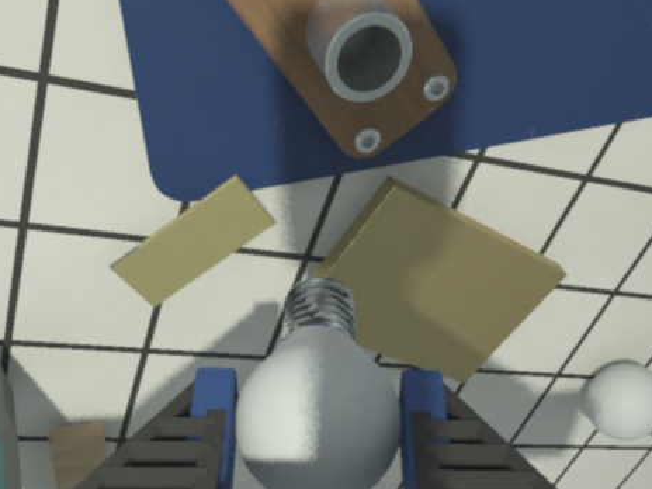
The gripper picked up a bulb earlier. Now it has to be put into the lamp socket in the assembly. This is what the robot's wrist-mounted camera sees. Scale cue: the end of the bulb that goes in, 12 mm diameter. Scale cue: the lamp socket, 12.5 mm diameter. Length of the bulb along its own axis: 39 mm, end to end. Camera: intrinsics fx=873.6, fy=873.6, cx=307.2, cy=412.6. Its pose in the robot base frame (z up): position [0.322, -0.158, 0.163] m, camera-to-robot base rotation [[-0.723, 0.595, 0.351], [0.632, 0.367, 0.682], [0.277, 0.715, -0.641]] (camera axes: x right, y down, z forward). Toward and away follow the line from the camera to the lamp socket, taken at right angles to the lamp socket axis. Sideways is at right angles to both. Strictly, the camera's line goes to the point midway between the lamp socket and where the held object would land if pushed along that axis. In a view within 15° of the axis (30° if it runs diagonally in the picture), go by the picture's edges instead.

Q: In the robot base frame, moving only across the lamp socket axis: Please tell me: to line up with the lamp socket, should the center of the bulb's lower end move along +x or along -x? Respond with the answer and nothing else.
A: -x
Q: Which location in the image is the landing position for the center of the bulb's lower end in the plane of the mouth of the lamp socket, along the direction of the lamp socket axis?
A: (261, 173)
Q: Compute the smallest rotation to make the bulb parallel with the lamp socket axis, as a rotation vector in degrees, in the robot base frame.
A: [-11, -13, 0]
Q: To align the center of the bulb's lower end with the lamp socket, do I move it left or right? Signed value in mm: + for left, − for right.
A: -28.1
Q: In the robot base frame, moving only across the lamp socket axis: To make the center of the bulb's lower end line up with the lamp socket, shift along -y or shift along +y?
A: -y
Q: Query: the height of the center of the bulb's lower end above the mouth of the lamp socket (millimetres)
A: 40.0
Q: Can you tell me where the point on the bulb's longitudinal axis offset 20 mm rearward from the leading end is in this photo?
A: (318, 390)
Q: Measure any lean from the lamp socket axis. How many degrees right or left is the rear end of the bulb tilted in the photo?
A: 15° left.
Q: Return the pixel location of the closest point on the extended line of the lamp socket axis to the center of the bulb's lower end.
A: (453, 178)
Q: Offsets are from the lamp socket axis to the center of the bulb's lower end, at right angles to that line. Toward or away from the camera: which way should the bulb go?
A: Toward the camera
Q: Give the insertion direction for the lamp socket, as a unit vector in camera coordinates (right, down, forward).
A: [-0.28, -0.72, 0.64]
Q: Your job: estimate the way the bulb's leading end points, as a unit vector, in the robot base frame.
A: [-0.22, 0.19, -0.96]
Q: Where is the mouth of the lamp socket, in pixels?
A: (369, 59)
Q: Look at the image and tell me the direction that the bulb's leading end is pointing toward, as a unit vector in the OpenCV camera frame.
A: [0.02, -0.75, 0.66]
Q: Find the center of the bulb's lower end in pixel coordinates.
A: (319, 303)
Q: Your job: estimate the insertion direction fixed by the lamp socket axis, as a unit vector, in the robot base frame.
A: [0.00, 0.00, -1.00]
